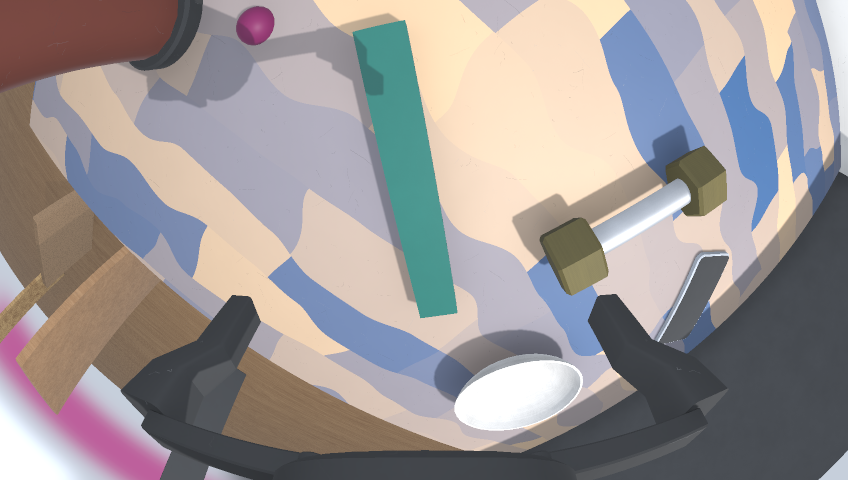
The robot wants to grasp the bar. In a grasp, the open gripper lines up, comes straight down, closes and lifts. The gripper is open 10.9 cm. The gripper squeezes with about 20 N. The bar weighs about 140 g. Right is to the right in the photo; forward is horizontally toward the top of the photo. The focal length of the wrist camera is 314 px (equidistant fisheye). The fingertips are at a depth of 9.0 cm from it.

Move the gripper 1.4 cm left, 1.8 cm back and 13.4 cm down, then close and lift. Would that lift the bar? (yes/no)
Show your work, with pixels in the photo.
Open fingertips: (327, 201) and (481, 200)
Their height above the table: 2.3 cm
Way in: clear.
Between the pads: nothing. They close 0.3 cm short of it.
Answer: no

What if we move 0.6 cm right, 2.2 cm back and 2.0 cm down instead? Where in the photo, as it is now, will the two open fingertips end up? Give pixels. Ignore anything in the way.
(304, 320) and (569, 317)

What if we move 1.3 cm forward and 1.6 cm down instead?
(264, 250) and (584, 249)

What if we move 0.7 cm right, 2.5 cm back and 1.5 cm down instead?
(304, 333) and (572, 329)

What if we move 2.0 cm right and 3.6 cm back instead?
(332, 382) and (602, 370)

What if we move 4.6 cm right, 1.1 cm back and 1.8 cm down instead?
(399, 305) and (652, 292)

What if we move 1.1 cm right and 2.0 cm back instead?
(301, 353) and (600, 346)

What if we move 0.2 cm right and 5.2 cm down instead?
(308, 234) and (549, 234)

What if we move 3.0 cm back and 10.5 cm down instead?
(339, 235) and (508, 235)
